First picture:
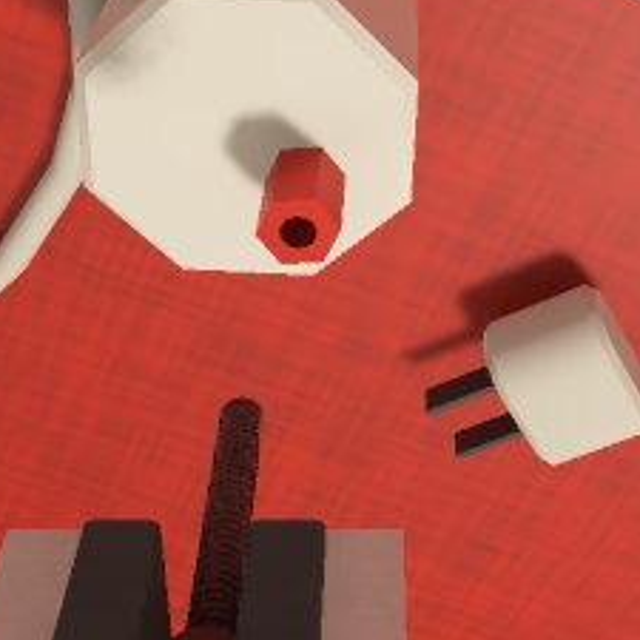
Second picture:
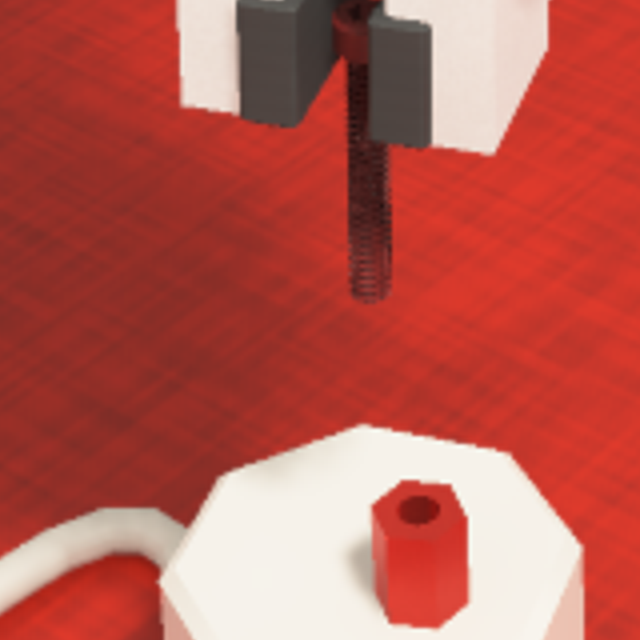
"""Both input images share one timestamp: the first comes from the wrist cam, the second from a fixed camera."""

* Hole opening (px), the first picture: [298, 232]
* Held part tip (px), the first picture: [242, 412]
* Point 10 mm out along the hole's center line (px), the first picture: [292, 276]
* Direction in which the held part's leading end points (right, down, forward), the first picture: [0.00, -0.46, 0.89]
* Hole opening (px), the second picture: [418, 510]
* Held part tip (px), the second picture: [370, 292]
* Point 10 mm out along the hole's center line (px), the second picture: [415, 445]
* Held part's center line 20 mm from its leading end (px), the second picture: [368, 145]
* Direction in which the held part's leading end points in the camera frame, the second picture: [-0.02, 0.88, 0.47]
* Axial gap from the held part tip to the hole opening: 33 mm
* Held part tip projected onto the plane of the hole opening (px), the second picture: [383, 515]
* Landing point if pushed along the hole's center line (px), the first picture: [270, 243]
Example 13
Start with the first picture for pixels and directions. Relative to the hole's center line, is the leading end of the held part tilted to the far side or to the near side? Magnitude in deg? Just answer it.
2° to the far side
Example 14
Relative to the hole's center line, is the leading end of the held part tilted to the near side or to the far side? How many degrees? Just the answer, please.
2° to the far side
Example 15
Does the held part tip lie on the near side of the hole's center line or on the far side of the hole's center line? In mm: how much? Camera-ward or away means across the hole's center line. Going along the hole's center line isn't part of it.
2 mm to the far side
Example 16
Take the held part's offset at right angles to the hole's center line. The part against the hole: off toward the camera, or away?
away
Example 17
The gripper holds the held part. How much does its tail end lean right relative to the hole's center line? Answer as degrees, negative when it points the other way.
+1
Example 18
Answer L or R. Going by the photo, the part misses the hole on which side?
L
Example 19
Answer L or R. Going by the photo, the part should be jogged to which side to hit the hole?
R
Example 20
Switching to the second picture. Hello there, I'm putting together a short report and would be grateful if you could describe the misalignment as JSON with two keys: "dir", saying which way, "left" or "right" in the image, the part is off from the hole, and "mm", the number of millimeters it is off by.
{"dir": "left", "mm": 4}
